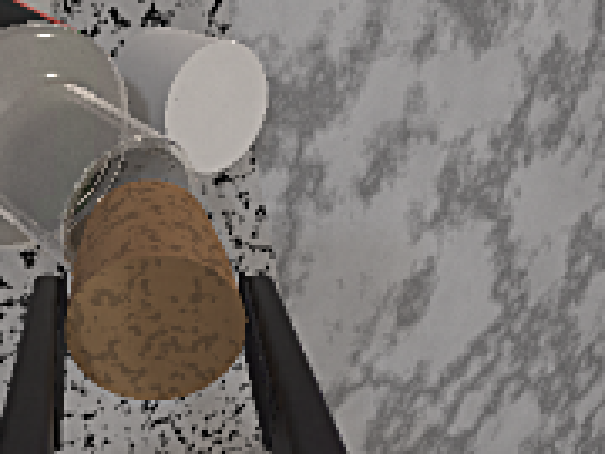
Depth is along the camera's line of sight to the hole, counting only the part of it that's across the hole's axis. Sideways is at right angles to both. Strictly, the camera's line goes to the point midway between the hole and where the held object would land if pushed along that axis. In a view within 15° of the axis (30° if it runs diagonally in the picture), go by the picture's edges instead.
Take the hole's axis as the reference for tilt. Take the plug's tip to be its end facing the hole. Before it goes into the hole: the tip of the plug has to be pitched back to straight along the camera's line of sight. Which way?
Toward the lens
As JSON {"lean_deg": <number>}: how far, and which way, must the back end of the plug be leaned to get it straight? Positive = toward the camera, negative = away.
{"lean_deg": -25}
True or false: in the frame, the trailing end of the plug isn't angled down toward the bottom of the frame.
False
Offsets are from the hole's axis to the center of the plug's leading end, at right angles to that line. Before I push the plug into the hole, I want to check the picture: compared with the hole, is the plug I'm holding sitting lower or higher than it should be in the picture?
lower
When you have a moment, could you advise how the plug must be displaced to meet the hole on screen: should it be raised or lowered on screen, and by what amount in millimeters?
Raised, 1 mm
